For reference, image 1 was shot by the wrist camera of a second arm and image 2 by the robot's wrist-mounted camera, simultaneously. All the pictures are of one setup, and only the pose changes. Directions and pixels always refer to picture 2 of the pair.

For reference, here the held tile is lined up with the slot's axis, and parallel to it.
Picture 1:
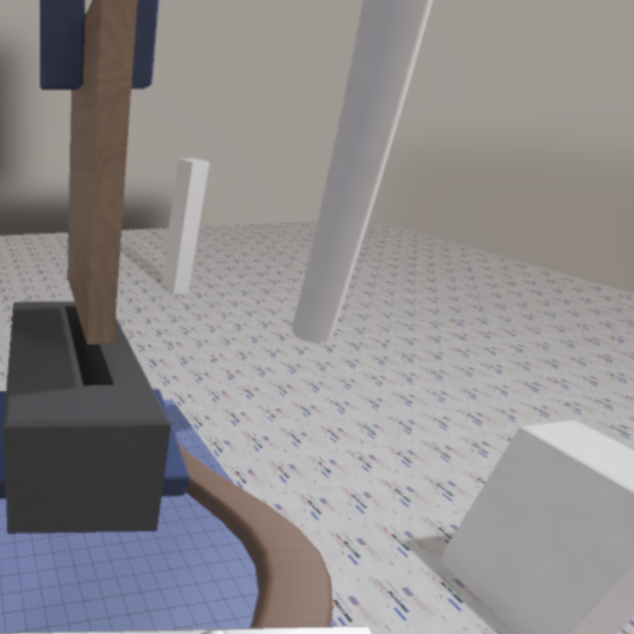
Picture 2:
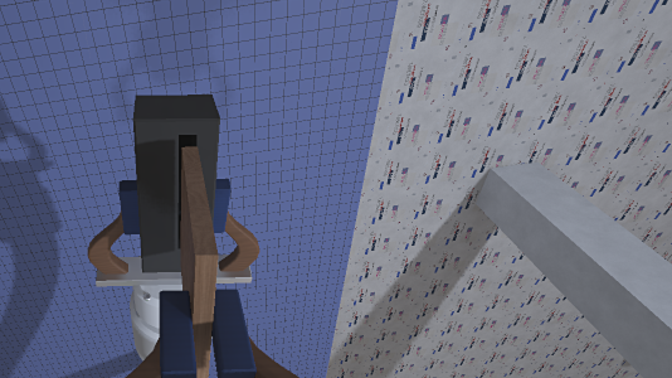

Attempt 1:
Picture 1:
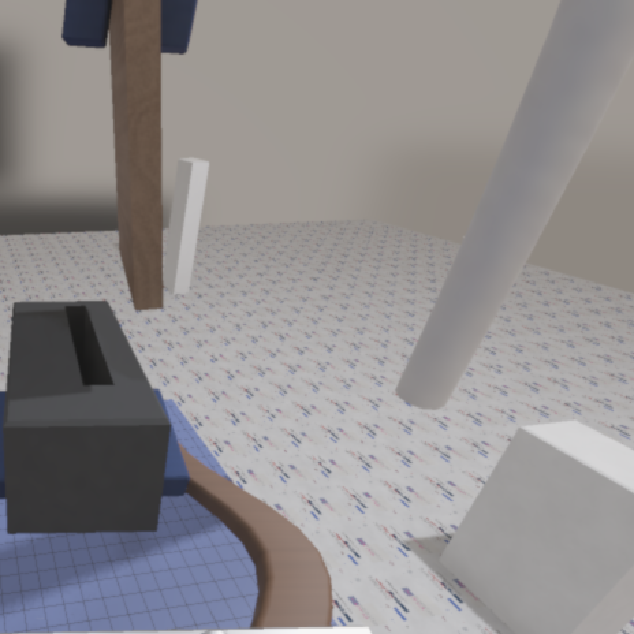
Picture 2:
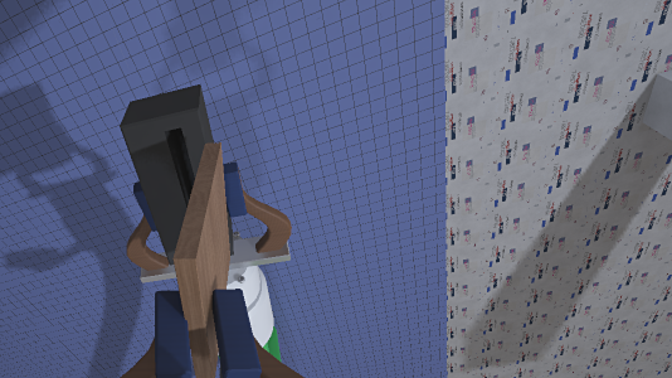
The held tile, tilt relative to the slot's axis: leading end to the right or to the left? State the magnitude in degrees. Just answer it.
right, 6.3°
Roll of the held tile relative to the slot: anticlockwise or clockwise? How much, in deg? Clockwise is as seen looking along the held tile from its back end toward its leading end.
clockwise, 7.0°
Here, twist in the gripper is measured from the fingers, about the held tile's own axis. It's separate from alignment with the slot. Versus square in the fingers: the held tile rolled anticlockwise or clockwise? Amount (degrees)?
anticlockwise, 8.6°
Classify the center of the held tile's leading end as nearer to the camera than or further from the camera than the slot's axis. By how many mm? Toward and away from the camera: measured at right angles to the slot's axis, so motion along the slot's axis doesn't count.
nearer, 3 mm
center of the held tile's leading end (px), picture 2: (219, 205)
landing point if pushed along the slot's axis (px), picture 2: (218, 182)

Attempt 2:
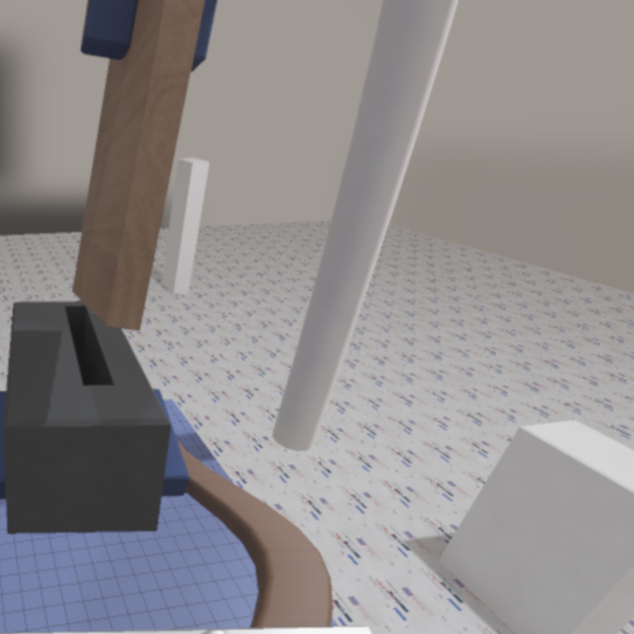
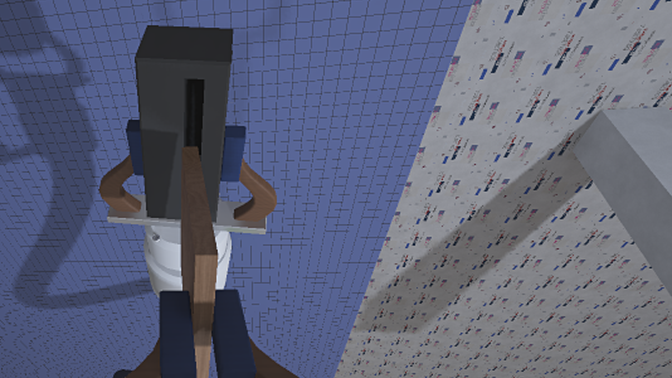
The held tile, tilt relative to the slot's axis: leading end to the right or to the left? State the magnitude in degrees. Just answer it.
left, 7.7°
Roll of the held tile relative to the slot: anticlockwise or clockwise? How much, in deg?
0.0°
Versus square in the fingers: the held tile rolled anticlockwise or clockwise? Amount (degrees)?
0.0°
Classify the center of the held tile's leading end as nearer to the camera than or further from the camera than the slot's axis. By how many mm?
further, 21 mm
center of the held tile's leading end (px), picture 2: (188, 209)
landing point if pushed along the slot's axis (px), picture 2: (191, 184)

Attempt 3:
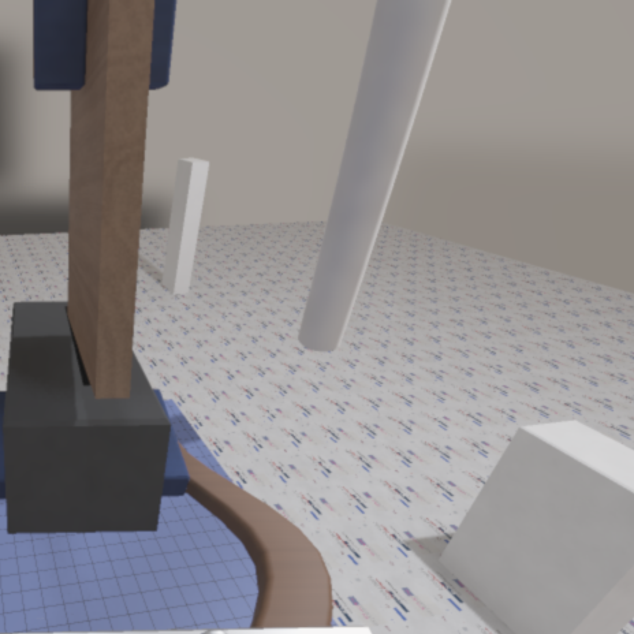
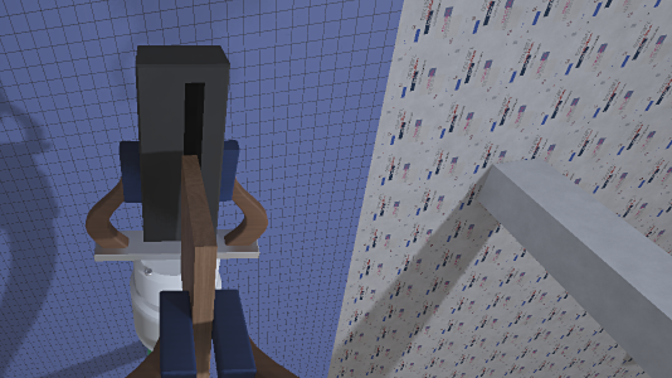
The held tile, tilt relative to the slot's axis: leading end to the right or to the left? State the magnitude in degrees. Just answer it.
left, 0.6°
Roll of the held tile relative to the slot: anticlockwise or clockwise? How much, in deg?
anticlockwise, 0.2°
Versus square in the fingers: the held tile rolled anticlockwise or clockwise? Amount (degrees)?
0.0°
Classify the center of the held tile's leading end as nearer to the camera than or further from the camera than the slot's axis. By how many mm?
further, 26 mm
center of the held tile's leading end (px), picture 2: (188, 218)
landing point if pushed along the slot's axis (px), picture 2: (187, 207)
